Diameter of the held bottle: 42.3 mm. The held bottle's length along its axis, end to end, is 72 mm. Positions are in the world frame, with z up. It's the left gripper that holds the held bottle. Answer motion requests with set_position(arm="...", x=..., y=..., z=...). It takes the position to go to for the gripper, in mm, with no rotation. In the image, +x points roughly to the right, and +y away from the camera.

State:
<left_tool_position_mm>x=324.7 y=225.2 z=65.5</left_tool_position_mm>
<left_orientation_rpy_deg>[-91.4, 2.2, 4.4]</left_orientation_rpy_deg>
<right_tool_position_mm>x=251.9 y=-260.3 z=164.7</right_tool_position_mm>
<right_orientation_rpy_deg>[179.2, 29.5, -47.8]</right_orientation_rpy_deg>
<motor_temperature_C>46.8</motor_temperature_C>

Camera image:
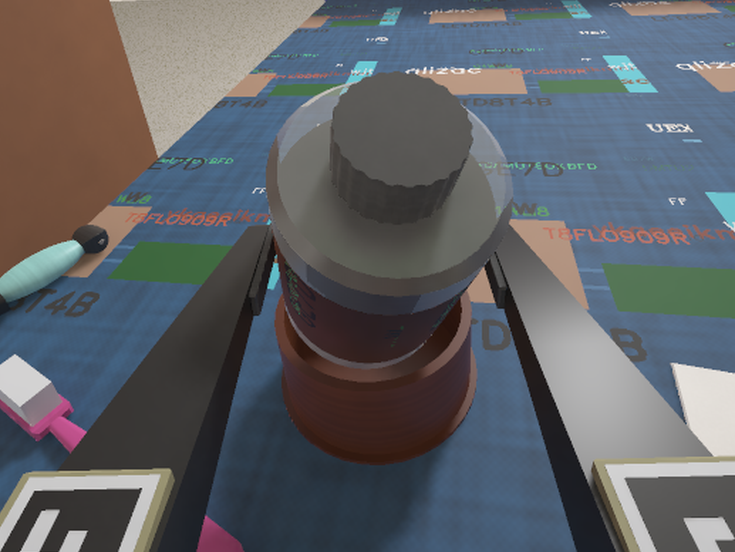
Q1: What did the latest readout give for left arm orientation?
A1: [-91.4, 2.2, 4.4]
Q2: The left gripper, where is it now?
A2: x=324.7 y=225.2 z=65.5
